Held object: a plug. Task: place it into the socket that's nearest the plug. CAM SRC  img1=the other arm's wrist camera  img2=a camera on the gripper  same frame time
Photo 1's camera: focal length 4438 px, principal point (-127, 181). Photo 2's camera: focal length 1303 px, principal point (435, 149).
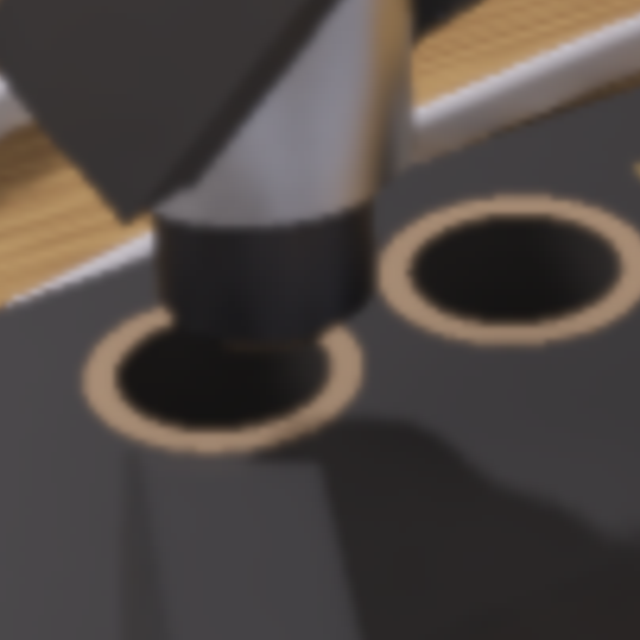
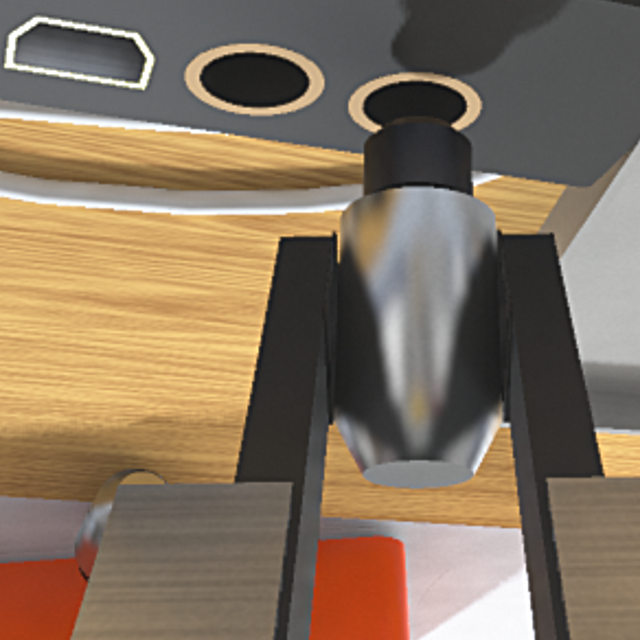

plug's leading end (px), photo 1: (268, 310)
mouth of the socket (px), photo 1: (222, 372)
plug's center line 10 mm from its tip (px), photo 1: (260, 192)
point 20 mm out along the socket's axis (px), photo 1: (203, 139)
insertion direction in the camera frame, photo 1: [0.11, 0.85, 0.51]
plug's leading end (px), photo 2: (417, 134)
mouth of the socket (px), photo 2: (414, 107)
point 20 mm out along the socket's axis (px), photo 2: (416, 226)
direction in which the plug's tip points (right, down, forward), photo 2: [-0.01, -0.88, 0.47]
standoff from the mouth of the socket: 8 mm
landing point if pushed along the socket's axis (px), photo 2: (417, 89)
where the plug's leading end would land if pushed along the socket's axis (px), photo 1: (274, 399)

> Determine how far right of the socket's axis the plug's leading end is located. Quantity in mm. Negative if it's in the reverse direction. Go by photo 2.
0

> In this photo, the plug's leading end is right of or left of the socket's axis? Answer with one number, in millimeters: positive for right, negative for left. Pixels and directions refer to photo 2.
0

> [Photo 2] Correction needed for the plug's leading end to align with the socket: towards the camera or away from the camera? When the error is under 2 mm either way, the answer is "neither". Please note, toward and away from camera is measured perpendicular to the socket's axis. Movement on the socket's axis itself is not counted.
away

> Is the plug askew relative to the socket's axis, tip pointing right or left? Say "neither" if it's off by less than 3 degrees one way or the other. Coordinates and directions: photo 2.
neither

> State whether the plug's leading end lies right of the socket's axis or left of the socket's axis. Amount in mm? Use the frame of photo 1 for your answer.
right, 4 mm

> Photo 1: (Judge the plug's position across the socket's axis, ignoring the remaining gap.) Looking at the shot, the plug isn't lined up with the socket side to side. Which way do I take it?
Left
